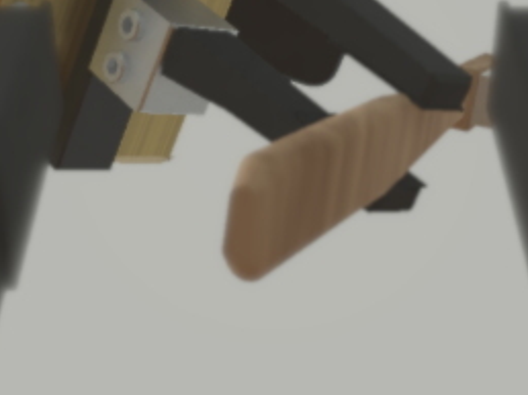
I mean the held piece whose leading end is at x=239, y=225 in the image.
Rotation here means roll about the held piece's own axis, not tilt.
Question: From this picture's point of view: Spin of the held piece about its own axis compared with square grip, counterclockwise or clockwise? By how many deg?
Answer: counterclockwise, 16°

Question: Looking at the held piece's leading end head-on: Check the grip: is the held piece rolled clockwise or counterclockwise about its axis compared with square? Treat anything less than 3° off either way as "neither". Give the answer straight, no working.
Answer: counterclockwise

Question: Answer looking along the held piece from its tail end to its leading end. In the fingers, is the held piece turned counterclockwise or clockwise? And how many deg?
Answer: clockwise, 16°

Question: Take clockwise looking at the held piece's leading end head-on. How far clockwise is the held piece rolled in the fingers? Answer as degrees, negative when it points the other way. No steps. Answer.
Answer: -16
